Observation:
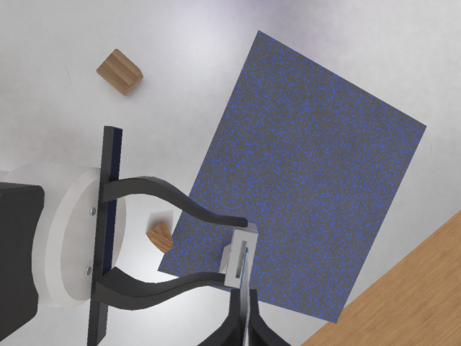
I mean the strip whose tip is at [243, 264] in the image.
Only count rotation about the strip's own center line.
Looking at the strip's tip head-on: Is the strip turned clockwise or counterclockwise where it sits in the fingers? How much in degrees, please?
9° counterclockwise

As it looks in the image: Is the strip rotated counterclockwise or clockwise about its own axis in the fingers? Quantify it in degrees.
9° clockwise

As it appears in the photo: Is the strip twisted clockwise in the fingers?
yes

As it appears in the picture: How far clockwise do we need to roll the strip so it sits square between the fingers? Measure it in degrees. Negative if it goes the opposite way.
-9
